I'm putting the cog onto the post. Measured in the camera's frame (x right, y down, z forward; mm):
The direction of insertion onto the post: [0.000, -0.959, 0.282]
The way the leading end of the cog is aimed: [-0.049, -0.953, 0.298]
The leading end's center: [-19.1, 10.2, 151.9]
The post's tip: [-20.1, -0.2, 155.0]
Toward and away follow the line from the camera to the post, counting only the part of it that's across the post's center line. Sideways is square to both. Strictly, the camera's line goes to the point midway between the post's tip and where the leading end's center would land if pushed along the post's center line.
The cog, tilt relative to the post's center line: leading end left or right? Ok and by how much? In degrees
left, 3 degrees

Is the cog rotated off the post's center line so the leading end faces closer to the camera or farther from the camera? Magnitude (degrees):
farther, 1 degree

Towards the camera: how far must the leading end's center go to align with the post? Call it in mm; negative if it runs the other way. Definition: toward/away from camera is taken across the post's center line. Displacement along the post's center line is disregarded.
0

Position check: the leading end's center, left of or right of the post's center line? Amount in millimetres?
right, 1 mm
